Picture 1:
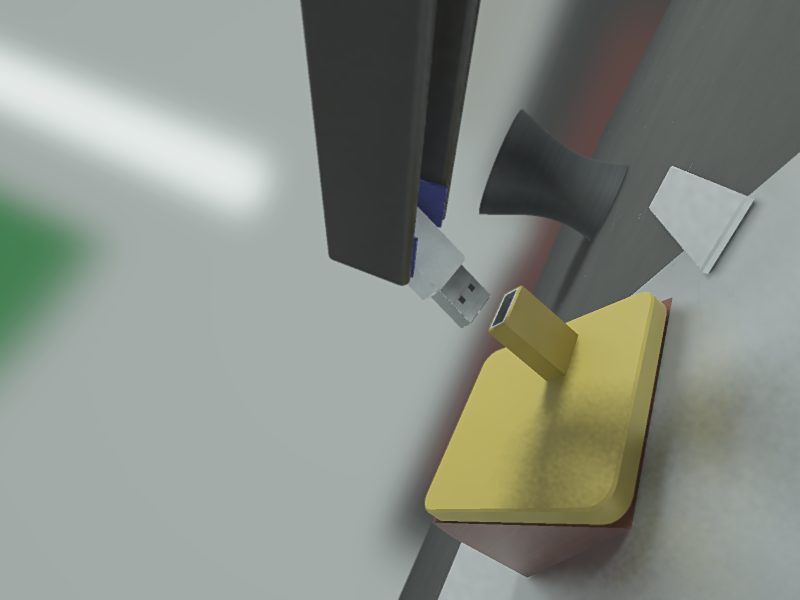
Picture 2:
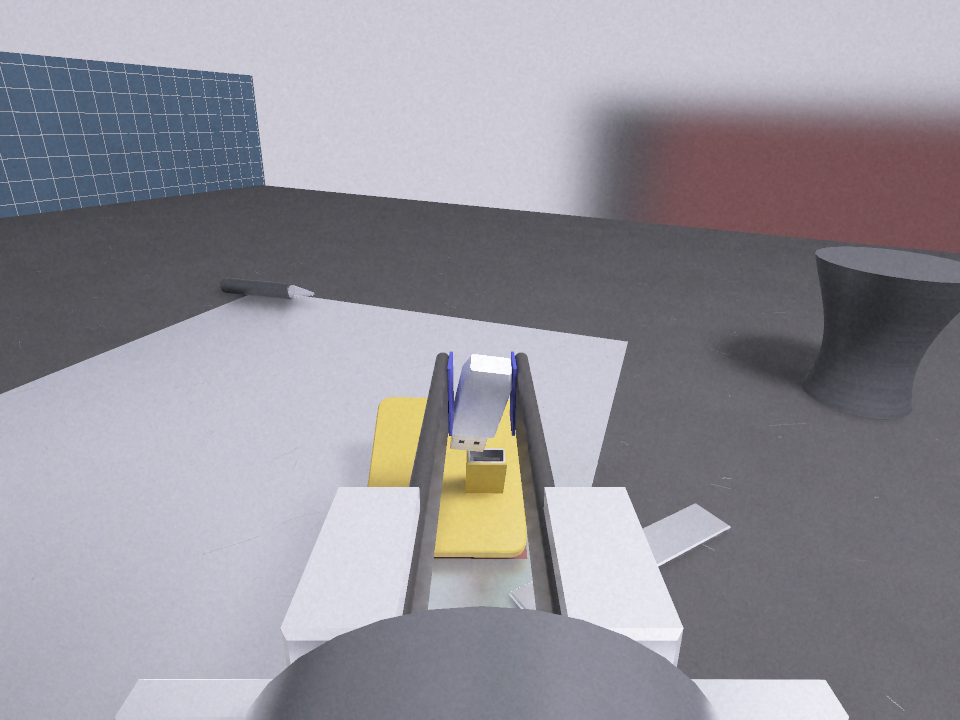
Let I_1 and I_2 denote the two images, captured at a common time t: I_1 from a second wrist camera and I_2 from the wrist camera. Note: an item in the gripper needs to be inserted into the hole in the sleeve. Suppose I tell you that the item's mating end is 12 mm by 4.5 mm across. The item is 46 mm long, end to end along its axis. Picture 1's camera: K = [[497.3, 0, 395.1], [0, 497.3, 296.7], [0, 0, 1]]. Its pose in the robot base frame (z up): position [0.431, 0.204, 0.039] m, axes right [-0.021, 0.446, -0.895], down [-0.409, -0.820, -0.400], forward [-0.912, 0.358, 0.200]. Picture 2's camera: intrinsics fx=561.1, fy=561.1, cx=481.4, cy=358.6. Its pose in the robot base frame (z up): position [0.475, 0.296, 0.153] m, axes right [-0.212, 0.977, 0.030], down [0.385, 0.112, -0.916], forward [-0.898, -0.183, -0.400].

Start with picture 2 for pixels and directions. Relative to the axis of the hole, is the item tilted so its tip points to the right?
no
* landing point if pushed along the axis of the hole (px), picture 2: (466, 455)
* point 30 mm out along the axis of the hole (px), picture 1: (422, 238)
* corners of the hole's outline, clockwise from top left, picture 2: (470, 449), (503, 450), (503, 461), (470, 461)
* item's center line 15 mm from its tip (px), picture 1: (437, 271)
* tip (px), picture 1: (476, 311)
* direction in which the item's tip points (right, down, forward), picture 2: [-0.18, 0.63, 0.75]
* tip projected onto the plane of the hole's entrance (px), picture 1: (495, 328)
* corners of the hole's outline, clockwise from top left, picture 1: (505, 295), (517, 289), (503, 321), (491, 326)
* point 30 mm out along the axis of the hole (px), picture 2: (491, 408)
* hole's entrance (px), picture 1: (504, 308)
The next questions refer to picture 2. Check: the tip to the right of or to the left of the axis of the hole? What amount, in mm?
7 mm left
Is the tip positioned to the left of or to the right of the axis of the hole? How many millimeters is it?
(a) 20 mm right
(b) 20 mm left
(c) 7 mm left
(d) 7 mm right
c
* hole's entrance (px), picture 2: (486, 455)
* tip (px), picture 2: (466, 445)
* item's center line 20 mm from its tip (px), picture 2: (476, 413)
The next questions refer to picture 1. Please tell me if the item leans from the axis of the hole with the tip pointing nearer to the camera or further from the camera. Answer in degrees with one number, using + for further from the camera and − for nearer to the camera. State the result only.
-5
